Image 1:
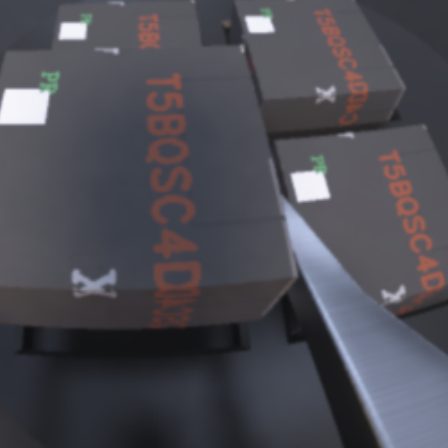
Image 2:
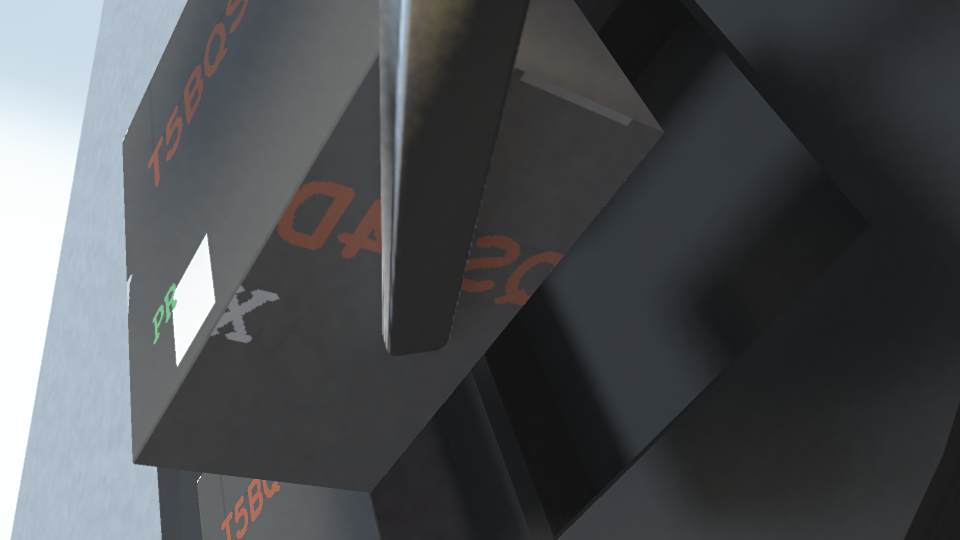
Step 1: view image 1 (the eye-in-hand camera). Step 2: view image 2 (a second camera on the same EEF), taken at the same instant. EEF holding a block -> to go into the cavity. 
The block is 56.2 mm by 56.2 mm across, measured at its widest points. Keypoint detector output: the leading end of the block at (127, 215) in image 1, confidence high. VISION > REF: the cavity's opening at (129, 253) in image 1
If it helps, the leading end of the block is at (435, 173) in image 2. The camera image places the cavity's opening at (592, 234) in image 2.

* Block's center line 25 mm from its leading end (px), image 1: (124, 158)
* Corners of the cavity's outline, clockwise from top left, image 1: (39, 171), (219, 166), (243, 344), (19, 347)
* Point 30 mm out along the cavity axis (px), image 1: (125, 206)
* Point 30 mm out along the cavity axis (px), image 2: (414, 176)
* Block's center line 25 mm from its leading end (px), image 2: (248, 109)
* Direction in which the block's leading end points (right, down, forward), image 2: [0.81, 0.23, 0.54]
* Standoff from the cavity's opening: 27 mm
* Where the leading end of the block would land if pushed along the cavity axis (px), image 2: (596, 227)
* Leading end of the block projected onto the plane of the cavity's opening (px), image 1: (131, 257)
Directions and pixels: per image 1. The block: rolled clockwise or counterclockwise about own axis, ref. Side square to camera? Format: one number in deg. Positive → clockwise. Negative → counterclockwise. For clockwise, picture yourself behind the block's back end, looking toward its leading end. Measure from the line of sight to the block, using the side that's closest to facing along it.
3
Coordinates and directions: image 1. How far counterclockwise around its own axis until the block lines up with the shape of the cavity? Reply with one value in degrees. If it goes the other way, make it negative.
0
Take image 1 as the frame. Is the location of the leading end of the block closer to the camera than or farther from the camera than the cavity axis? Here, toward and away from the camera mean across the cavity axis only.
Closer
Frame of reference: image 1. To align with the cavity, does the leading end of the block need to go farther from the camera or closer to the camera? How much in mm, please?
Farther, 1 mm
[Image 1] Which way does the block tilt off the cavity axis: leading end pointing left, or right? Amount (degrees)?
Left, 1°
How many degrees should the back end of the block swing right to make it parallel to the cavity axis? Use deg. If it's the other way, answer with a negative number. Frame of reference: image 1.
-1
